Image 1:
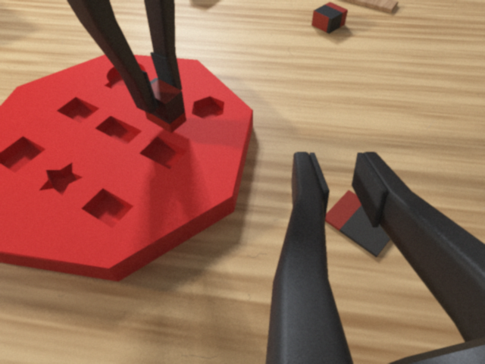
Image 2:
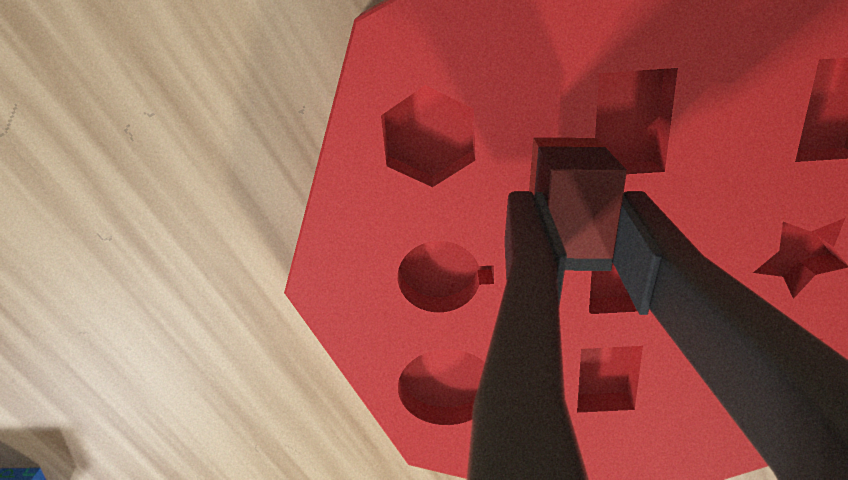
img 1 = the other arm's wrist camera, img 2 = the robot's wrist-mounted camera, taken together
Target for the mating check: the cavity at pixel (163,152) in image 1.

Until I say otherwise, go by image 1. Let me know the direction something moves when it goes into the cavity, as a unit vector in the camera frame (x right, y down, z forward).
[0.02, 0.60, 0.80]
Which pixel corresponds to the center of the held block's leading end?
(166, 120)
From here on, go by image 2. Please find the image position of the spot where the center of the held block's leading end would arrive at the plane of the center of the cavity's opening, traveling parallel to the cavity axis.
(554, 171)
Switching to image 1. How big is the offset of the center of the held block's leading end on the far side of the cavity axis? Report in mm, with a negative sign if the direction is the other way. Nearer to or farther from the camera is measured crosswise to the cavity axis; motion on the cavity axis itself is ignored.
17.6
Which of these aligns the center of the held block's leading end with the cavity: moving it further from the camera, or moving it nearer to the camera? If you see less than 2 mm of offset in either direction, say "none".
Nearer
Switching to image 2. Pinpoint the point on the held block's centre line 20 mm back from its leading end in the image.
(581, 219)
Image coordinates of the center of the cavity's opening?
(633, 124)
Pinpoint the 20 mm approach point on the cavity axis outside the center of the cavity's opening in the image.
(668, 155)
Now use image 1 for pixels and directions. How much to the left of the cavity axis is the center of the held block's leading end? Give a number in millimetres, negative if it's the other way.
-6.6
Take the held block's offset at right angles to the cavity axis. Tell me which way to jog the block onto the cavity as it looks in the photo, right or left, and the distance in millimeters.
Left, 6.6 millimeters
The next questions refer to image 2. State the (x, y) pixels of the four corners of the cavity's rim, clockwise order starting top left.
(599, 73), (677, 67), (664, 171), (592, 176)
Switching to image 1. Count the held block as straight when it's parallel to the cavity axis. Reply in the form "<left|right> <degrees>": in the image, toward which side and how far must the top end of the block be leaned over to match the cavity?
left 2
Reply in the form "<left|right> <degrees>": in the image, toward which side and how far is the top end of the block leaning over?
right 2
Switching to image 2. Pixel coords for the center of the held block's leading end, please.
(559, 182)
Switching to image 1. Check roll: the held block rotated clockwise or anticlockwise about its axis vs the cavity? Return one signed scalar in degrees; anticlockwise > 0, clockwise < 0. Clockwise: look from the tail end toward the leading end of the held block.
-4
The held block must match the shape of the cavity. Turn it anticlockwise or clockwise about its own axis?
Anticlockwise
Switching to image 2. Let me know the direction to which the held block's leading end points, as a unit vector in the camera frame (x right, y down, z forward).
[0.02, -0.43, 0.90]
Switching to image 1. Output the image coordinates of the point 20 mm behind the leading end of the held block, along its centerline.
(160, 92)
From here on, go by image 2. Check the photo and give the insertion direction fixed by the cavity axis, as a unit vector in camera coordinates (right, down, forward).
[0.00, -0.46, 0.89]
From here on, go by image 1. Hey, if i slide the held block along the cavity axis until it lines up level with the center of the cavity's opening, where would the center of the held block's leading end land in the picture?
(168, 128)
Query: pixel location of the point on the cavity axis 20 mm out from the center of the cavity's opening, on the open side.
(155, 125)
